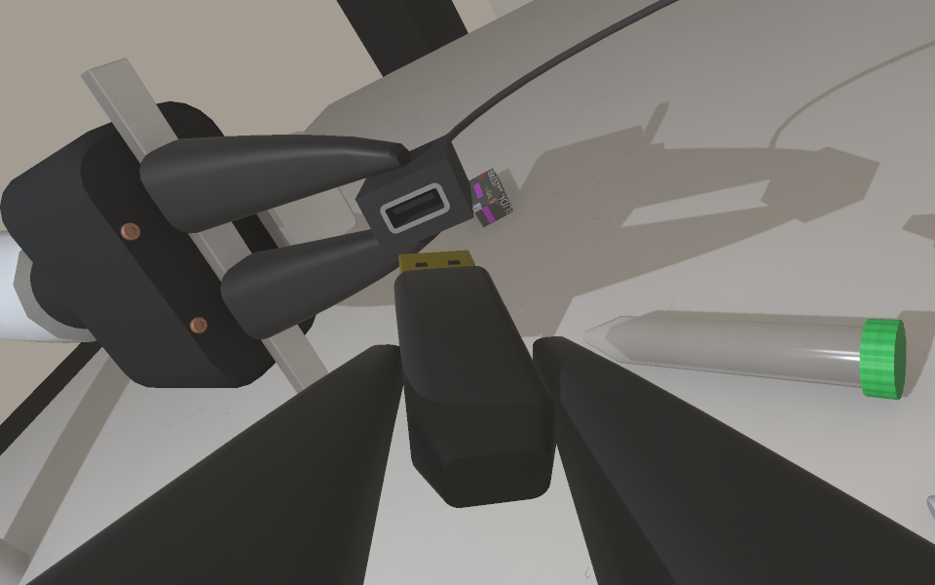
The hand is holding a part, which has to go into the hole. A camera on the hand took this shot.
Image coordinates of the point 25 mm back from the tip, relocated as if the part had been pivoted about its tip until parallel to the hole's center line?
(429, 336)

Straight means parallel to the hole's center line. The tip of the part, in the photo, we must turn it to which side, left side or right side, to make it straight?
right

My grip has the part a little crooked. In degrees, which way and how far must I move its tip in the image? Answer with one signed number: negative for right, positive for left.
-7°

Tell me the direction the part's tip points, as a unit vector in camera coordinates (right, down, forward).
[-0.16, -0.40, 0.90]

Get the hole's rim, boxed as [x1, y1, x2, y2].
[384, 187, 445, 229]

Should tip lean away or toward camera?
toward

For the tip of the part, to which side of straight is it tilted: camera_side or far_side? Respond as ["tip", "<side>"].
["tip", "far_side"]

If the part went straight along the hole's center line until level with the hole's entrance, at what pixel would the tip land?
(438, 211)

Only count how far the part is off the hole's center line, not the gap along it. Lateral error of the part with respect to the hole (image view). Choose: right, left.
Right

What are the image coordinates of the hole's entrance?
(414, 208)

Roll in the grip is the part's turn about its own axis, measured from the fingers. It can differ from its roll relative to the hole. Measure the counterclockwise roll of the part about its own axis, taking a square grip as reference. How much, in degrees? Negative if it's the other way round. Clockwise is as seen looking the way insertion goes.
-2

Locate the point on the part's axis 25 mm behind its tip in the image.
(454, 331)

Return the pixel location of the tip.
(434, 264)

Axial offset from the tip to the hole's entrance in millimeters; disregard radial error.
30 mm

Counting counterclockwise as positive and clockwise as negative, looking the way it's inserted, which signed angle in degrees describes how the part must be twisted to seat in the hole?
23°

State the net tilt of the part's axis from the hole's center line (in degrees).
8
